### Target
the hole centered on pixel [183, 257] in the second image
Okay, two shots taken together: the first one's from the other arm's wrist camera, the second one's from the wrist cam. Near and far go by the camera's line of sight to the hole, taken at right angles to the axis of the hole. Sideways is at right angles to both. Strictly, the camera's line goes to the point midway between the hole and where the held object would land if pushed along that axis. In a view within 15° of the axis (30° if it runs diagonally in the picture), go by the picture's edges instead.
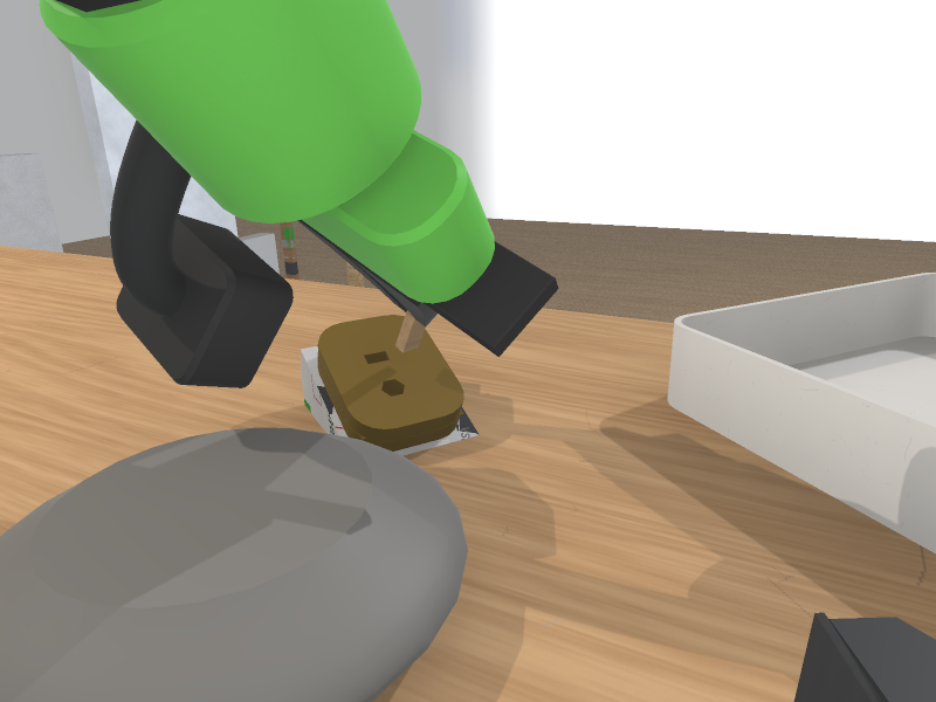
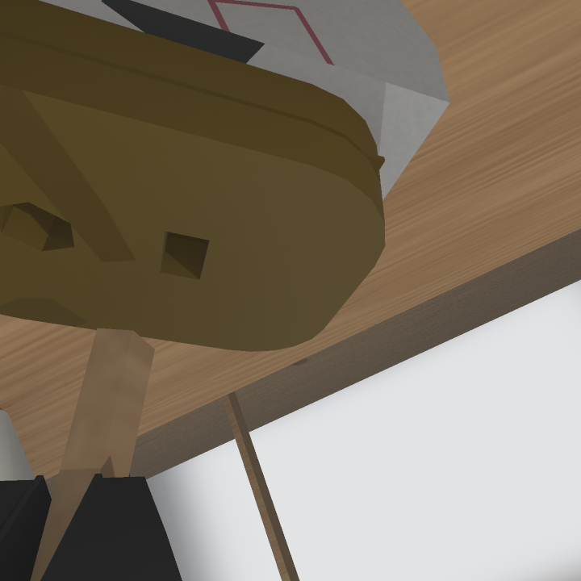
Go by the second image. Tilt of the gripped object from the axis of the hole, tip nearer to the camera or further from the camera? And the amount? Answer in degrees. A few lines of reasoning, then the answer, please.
If it were straight, the gripped object would be seen about 66° from end-on
It's seen about 76° from end-on
Its back end leans 76 - 66 = 10° further from the camera, so its tip points nearer to the camera
=> nearer, 10°
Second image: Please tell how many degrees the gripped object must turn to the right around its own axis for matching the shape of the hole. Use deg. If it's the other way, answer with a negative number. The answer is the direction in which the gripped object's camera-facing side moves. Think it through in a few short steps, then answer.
Across its tip, its midline runs from (111, 338) to (144, 340)
Matched to the hole, that would run from (109, 336) to (145, 342)
So it's rolled about 19° to the left
=> 19
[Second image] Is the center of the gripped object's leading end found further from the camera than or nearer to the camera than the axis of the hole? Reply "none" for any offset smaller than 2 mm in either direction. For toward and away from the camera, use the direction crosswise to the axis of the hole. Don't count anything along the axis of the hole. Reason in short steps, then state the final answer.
The second image: tip at (127, 339), hole at (183, 257)
The first image: tip at (406, 346), hole at (376, 357)
Let g be the gap along the axis, d the offset away from the second image's camera, and s the offset to the right in the second image
s ≈ -4.3 mm
In the second image it looks 11.4 mm out along the axis: 0.82 g + 0.57 d + 0.03 s = 11.4
In the first image it looks 10.3 mm across the axis (right is positive): 0.93 d - 0.37 s = 10.3
Solving: g = 7.6 mm, d = 9.4 mm
=> further
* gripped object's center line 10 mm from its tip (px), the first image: (414, 325)
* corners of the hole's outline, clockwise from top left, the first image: (363, 355), (385, 351), (390, 359), (368, 364)
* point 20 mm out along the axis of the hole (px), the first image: (381, 315)
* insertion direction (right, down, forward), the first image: [-0.17, 0.73, 0.66]
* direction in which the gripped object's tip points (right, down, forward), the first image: [-0.32, 0.75, 0.58]
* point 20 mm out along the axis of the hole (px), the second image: (150, 424)
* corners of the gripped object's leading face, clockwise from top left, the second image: (97, 328), (133, 330), (154, 349), (123, 347)
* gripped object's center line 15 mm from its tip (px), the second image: (97, 467)
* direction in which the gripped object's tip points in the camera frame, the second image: [0.08, -0.92, 0.39]
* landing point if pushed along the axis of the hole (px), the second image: (140, 288)
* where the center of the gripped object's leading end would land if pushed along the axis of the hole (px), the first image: (404, 361)
